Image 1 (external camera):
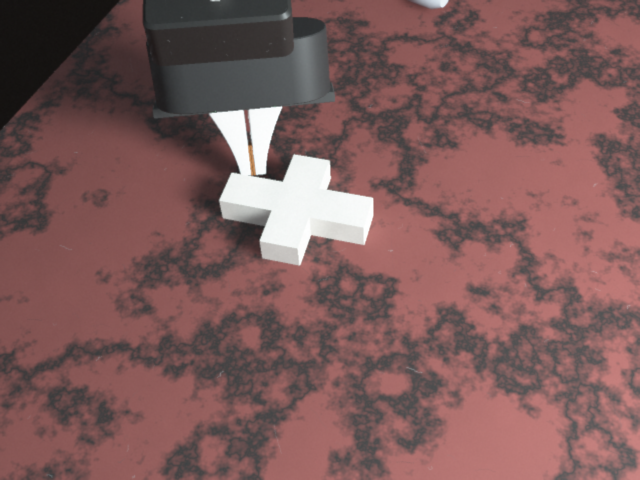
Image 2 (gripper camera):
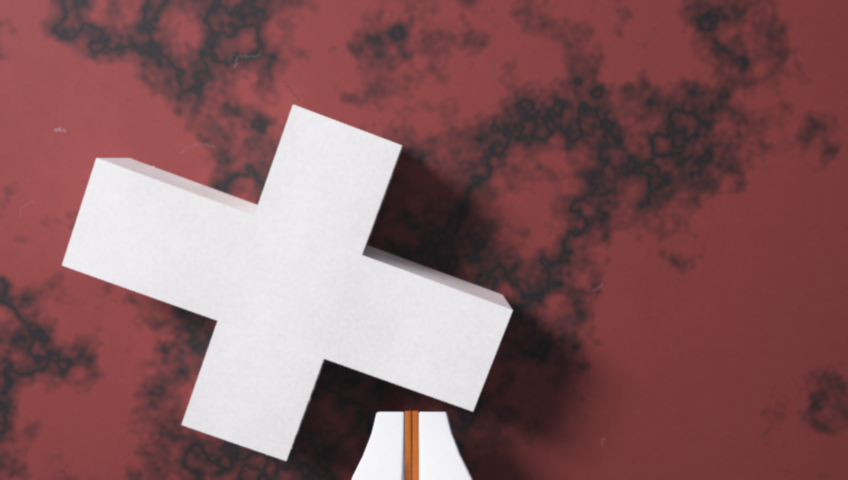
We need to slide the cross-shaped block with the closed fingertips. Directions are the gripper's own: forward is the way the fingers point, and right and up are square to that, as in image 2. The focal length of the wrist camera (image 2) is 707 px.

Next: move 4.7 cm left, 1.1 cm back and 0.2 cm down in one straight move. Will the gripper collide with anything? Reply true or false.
true

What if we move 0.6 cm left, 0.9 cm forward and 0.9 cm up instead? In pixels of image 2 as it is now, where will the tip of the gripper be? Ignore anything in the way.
(384, 361)
